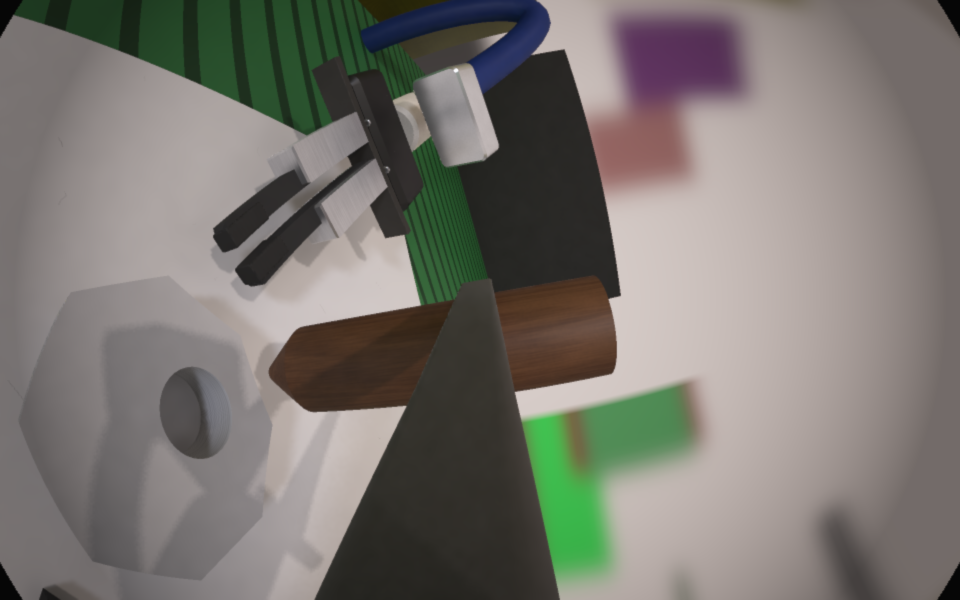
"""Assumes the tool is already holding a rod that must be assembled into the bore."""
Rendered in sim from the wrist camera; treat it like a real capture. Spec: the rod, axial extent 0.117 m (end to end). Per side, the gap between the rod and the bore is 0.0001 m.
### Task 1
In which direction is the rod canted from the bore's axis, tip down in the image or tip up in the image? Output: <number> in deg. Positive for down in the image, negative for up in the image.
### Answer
-2

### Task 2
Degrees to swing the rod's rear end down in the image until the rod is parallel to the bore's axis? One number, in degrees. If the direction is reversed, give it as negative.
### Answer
-2

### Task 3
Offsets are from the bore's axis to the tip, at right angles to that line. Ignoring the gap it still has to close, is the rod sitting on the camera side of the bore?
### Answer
No

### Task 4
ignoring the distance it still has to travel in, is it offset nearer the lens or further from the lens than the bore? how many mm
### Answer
further from the lens, 31 mm

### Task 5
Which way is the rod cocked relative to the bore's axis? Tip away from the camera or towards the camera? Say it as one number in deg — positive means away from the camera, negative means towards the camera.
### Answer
-5

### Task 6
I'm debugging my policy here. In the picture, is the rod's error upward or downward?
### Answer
Upward

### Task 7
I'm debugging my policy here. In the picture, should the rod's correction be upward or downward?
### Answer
Downward
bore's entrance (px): (198, 412)
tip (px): (274, 373)
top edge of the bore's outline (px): (191, 366)
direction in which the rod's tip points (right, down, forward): [-0.98, 0.17, 0.09]
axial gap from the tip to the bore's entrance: 12 mm
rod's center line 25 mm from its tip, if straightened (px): (322, 365)
